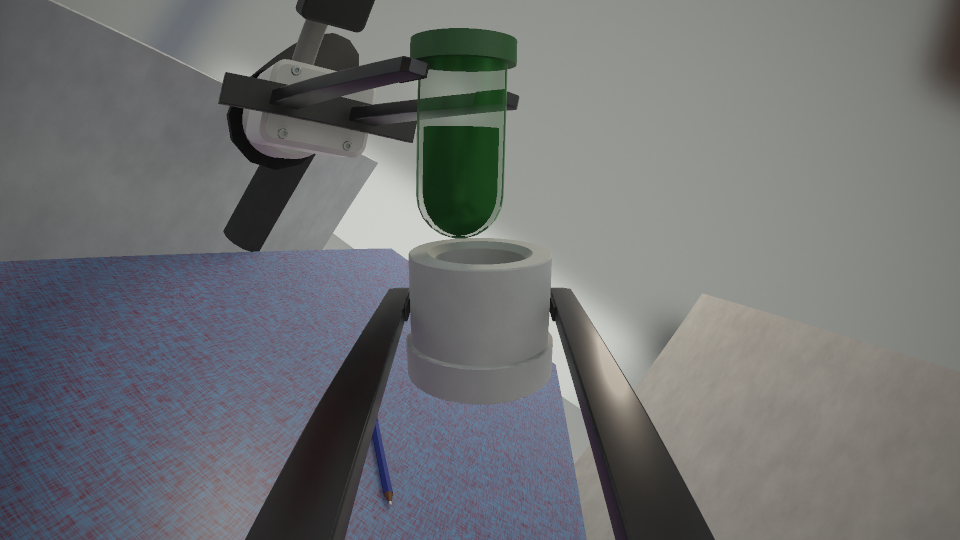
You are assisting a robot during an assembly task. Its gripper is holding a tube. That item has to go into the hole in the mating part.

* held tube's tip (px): [459, 237]
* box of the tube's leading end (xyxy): [450, 235, 467, 238]
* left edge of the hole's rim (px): [434, 251]

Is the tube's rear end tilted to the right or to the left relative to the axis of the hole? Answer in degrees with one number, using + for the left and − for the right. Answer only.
-1

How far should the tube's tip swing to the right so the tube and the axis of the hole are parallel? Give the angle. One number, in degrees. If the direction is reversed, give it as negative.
1

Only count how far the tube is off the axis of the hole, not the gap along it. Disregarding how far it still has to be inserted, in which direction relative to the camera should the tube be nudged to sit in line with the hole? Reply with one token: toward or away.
toward

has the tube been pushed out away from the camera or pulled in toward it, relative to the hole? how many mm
pushed out away from the camera, 2.4 mm
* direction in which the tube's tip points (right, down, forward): [-0.03, 0.97, 0.24]
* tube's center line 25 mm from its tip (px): [460, 147]
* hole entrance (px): [480, 251]
